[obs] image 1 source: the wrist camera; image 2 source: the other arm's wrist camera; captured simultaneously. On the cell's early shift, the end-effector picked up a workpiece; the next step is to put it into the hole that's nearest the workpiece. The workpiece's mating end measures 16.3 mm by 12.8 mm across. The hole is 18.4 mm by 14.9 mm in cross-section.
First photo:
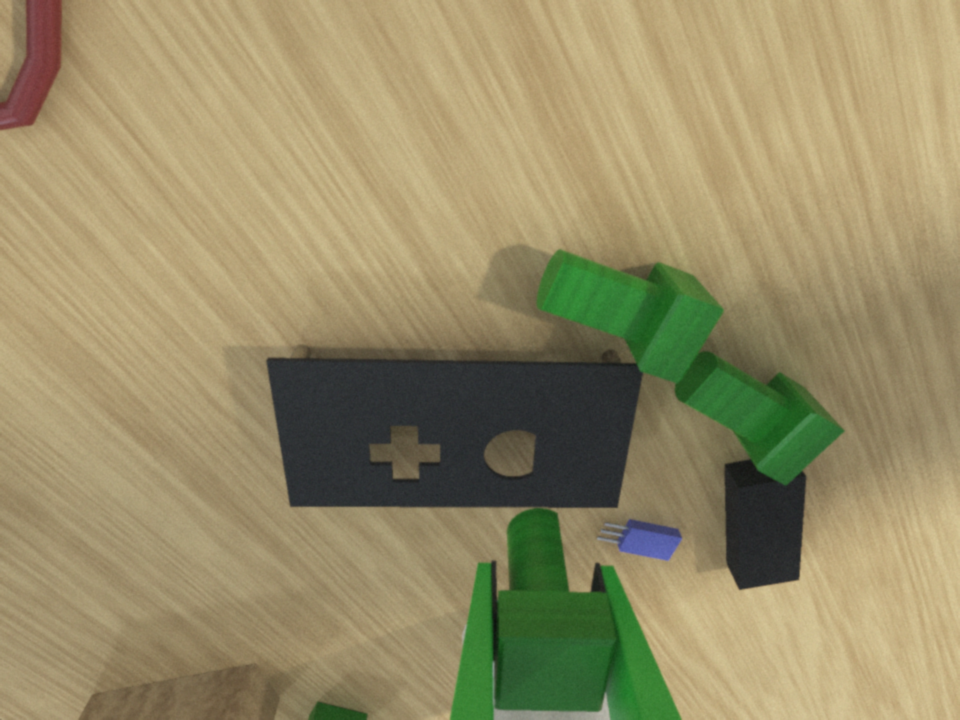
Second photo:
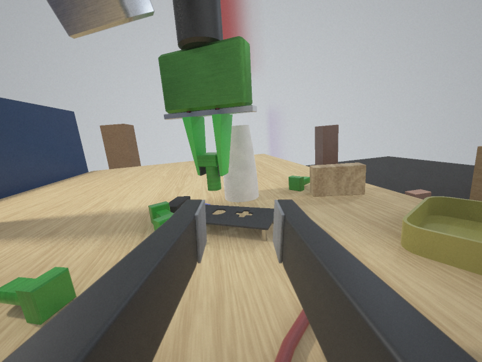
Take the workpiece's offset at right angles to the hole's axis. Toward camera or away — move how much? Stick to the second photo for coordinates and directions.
6 mm toward the camera.
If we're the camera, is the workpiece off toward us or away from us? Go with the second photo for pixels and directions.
away from us
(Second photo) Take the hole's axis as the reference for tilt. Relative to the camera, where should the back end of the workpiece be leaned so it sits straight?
Away from the camera
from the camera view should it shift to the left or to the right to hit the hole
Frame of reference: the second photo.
to the right
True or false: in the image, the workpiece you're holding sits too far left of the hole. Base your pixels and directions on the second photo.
True
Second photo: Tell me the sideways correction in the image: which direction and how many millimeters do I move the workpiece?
Right, 1 mm
